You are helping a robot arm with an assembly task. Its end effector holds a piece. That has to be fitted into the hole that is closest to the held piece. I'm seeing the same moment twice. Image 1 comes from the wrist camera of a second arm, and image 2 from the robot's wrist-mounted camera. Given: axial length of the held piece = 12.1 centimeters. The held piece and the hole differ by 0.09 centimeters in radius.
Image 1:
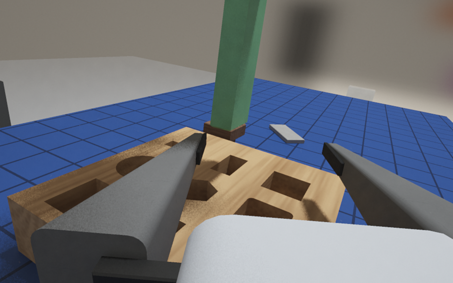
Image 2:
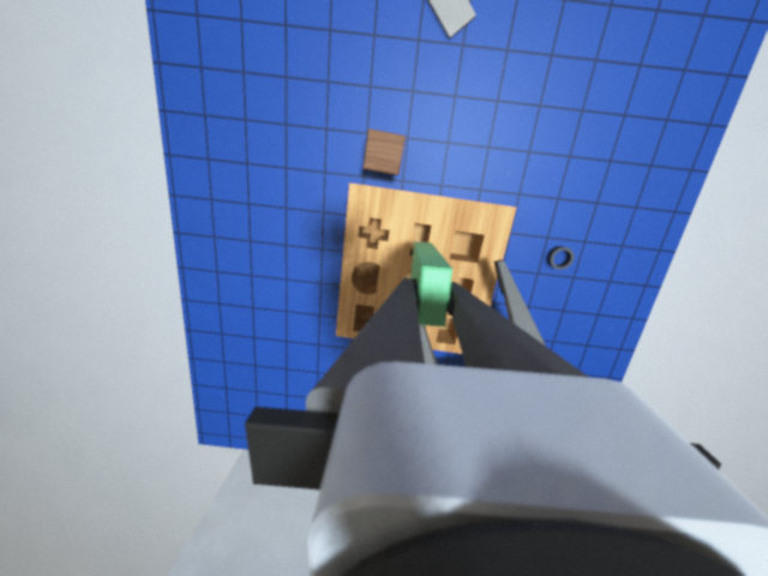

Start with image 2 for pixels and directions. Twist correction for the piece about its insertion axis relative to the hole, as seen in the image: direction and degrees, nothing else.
clockwise 4°
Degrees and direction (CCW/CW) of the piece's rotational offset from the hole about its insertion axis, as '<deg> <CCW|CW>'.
4 CCW
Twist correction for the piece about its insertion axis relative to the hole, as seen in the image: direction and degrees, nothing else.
clockwise 4°
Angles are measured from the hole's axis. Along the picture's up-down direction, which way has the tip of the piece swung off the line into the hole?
Downward
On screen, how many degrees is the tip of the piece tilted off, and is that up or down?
4°, down
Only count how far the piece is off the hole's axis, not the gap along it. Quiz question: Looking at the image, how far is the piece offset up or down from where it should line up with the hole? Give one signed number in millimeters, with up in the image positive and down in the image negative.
-11.1 mm
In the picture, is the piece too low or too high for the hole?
It's too low in the picture.
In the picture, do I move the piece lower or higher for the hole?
Move it higher in the picture.
